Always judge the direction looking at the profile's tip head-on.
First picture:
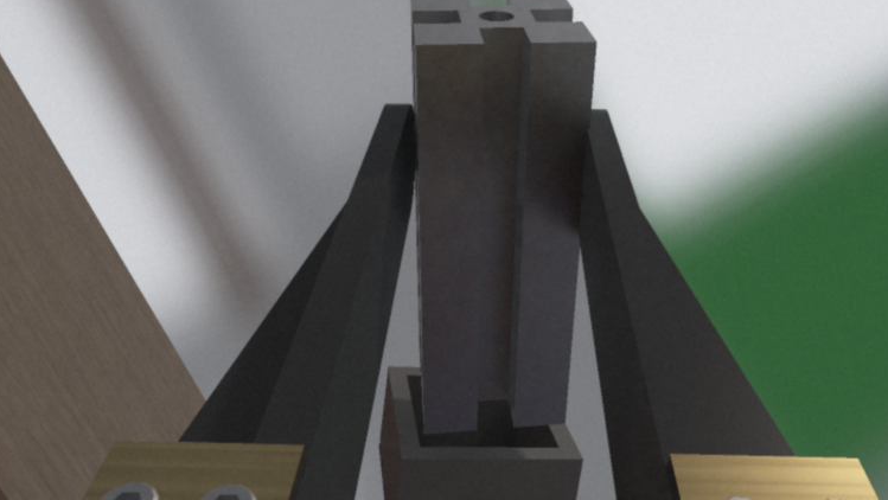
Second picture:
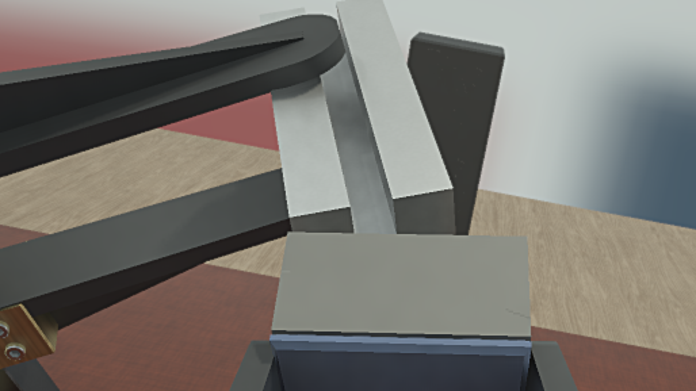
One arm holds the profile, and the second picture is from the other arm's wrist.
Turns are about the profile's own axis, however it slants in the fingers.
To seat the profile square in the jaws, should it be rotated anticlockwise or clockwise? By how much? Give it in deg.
8° anticlockwise
